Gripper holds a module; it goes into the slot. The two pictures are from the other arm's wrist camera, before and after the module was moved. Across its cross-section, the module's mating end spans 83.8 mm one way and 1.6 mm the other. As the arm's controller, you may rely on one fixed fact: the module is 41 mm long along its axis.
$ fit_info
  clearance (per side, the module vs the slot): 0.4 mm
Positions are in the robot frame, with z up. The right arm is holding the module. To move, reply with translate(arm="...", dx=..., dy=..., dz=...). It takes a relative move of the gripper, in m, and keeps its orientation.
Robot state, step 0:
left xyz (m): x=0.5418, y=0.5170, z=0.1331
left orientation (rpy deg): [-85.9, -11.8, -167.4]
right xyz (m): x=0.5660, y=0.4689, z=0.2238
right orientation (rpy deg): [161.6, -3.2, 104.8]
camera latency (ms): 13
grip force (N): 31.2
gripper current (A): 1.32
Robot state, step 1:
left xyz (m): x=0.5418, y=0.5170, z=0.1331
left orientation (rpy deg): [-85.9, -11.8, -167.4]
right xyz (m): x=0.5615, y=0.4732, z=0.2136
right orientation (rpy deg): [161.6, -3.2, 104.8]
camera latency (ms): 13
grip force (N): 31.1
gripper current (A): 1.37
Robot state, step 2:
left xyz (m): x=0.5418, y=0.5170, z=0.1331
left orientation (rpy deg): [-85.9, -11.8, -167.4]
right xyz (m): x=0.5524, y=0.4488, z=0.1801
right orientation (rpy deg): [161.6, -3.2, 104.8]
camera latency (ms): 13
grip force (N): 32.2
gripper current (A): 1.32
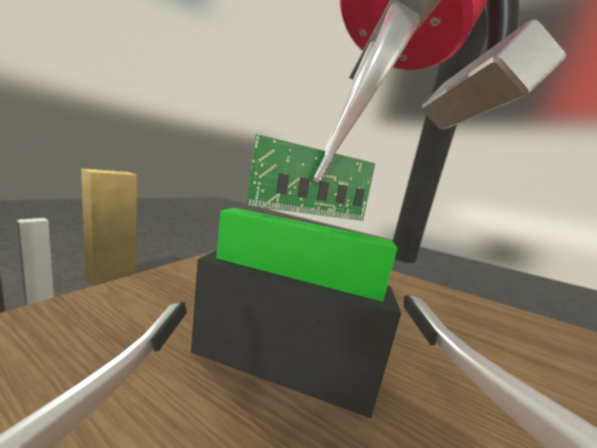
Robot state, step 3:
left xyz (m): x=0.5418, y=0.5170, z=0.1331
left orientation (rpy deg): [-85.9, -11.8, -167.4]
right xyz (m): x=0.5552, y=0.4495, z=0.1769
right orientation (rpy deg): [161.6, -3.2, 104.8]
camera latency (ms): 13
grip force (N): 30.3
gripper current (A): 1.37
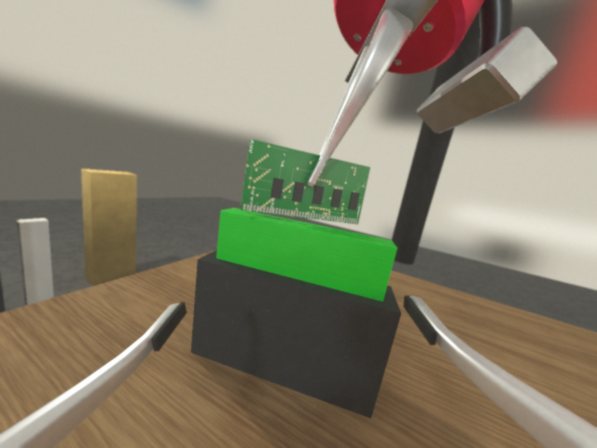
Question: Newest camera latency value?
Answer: 13 ms
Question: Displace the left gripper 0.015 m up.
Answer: translate(arm="left", dx=0.0000, dy=0.0000, dz=0.0150)
